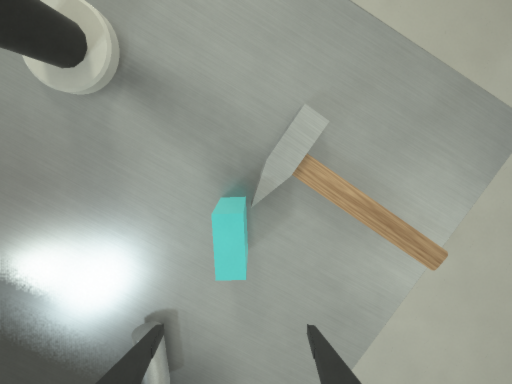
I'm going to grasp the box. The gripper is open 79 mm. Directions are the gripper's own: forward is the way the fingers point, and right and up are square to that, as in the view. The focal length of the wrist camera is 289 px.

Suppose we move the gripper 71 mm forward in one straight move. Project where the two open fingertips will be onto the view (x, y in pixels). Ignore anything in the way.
(191, 269) and (291, 270)

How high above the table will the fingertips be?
109 mm

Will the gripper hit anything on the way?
No
